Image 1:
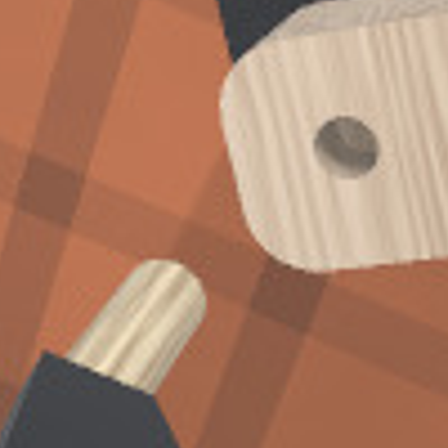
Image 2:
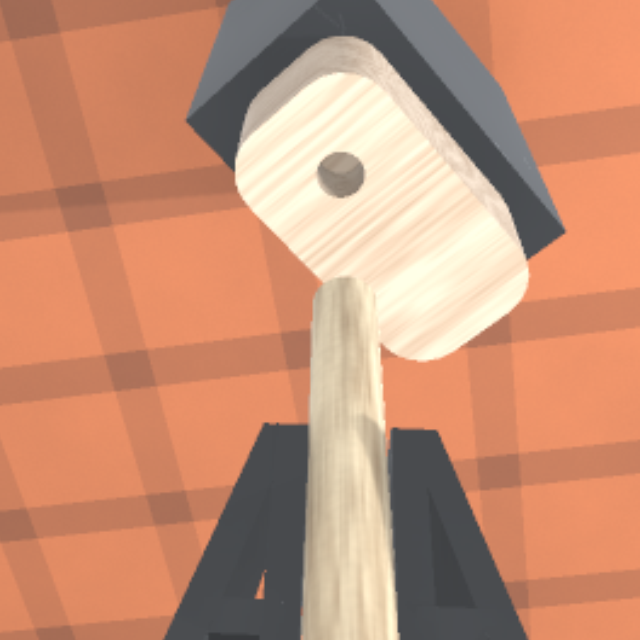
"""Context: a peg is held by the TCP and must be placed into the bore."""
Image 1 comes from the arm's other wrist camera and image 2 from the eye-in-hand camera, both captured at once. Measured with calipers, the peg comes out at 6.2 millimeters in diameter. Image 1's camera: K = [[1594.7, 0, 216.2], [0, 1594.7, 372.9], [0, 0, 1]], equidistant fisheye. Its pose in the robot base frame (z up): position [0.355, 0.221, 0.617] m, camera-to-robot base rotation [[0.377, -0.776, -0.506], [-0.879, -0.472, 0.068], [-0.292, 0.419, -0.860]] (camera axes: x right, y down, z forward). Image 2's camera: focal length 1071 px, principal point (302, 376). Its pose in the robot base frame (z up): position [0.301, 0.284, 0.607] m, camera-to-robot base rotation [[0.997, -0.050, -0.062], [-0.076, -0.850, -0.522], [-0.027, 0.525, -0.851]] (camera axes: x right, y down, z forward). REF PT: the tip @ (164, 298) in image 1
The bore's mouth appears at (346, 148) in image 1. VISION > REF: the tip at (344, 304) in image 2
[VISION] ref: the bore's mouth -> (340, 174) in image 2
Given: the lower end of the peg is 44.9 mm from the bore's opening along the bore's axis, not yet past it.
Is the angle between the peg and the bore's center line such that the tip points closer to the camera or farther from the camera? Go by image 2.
closer

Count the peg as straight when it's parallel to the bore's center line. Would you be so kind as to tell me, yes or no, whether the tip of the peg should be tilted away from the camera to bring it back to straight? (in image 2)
Yes

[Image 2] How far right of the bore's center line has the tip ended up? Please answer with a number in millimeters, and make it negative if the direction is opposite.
0.3

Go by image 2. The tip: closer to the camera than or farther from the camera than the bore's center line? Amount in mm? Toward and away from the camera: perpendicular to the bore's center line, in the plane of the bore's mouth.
closer, 4.0 mm

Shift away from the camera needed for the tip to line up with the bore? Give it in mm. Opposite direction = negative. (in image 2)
4.0

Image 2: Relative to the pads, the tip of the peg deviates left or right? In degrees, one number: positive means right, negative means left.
-1
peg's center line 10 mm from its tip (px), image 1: (122, 357)
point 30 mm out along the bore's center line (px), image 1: (265, 256)
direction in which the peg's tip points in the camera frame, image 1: [0.26, -0.44, 0.86]
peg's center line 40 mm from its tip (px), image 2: (350, 609)
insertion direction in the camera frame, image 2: [0.03, -0.53, 0.85]
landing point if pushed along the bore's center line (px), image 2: (342, 146)
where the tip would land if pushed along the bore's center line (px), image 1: (311, 125)

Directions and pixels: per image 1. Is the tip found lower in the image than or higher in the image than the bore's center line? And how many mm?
higher, 2.0 mm
